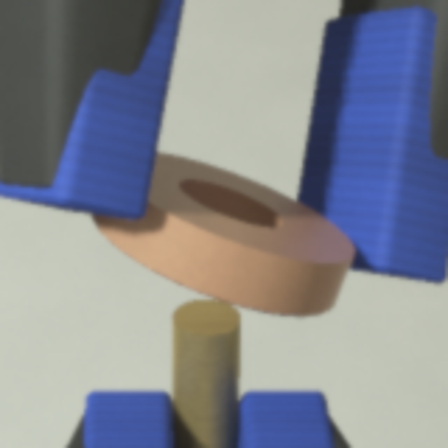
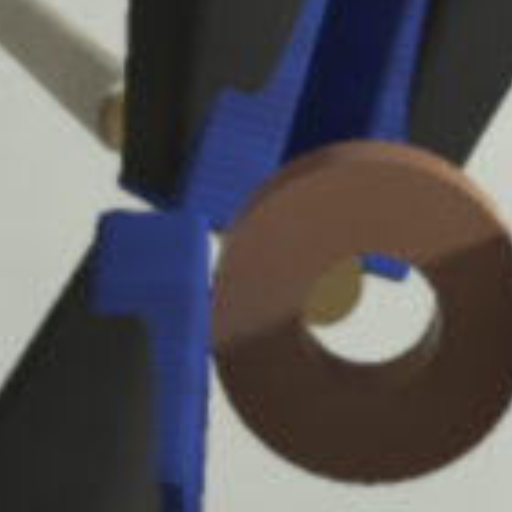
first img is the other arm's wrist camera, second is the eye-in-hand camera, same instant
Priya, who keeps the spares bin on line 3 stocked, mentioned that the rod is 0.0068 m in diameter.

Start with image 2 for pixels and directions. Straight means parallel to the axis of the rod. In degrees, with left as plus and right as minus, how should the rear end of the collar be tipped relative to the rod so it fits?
-21°

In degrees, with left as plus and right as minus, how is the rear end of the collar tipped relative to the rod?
+21°

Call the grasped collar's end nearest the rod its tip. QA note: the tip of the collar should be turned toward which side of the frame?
Left

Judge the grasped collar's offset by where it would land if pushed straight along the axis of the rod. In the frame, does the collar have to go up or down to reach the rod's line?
It has to go down in the frame.

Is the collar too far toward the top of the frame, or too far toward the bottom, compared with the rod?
Too far toward the top

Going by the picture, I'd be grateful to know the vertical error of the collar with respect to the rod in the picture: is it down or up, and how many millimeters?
Up, 2 mm
